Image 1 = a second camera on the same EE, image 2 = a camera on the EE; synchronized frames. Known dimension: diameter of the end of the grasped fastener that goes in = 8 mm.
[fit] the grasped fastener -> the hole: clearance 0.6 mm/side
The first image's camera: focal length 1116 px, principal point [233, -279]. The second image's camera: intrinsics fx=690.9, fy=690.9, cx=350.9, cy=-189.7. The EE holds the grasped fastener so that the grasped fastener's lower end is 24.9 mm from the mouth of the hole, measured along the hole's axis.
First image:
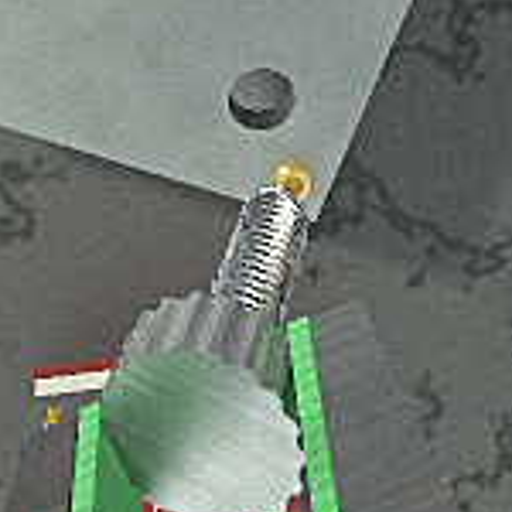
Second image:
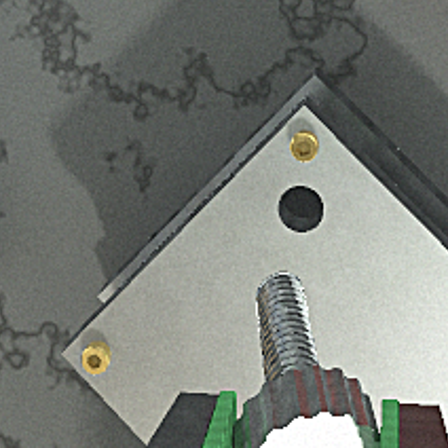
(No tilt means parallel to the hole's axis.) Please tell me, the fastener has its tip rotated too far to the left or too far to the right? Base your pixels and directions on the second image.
Too far to the left.
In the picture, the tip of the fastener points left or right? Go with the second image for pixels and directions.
left
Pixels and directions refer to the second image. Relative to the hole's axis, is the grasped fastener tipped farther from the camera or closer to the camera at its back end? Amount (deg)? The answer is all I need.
farther, 1.2°
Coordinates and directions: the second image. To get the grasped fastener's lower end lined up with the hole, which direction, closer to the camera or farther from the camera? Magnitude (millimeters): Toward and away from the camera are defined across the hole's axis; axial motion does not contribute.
farther, 0.1 mm
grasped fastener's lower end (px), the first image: [277, 215]
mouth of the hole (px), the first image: [261, 99]
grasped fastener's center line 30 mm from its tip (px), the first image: [203, 430]
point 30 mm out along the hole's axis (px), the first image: [281, 245]
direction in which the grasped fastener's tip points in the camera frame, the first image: [0.26, -0.22, 0.94]
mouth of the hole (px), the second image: [300, 209]
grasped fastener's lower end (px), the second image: [279, 293]
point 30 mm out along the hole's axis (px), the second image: [273, 315]
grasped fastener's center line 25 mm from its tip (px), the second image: [303, 439]
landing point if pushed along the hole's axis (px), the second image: [300, 208]
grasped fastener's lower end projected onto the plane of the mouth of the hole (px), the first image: [261, 99]
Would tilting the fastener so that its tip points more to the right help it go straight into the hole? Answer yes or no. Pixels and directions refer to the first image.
no
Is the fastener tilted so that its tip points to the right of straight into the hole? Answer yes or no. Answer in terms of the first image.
yes
